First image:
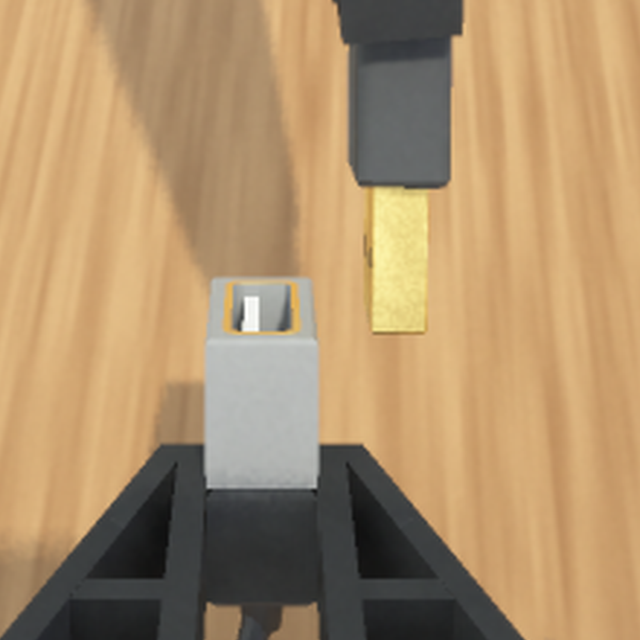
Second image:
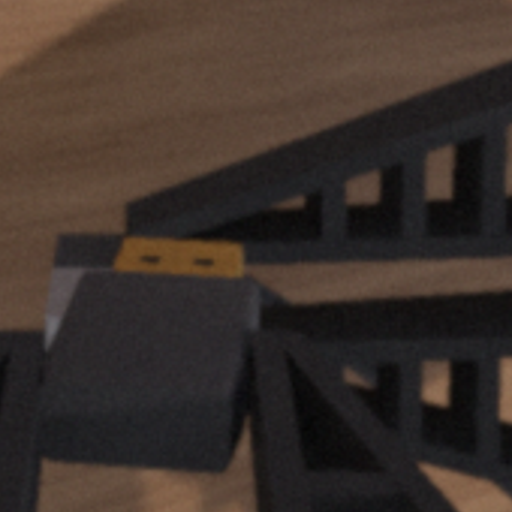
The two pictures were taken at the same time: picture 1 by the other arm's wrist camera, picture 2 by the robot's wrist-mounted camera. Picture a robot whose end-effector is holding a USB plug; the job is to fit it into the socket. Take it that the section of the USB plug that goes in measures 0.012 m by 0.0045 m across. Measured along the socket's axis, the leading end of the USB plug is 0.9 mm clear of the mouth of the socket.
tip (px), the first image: (393, 319)
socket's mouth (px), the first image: (261, 306)
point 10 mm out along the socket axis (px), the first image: (261, 195)
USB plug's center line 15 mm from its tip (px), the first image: (396, 140)
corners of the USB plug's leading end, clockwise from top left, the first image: (363, 304), (414, 304), (427, 335), (371, 334)
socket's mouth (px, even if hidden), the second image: (127, 359)
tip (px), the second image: (183, 260)
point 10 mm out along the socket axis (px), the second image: (125, 406)
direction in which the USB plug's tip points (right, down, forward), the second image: [0.13, -0.14, 0.98]
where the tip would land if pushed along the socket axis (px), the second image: (183, 257)
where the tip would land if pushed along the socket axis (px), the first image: (393, 329)
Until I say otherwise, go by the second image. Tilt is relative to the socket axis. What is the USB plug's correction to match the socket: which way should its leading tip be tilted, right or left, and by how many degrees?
Left, 7 degrees
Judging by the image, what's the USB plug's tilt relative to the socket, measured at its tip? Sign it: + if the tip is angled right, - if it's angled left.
7°
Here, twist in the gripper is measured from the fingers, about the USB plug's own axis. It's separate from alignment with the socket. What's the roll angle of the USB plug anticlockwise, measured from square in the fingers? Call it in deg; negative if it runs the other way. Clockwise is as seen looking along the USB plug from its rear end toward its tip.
0
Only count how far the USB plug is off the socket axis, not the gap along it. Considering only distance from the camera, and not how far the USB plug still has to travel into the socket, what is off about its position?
It is too close to the camera
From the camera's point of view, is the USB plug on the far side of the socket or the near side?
The near side
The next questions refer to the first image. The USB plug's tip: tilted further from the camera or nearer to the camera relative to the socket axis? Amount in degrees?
7° nearer
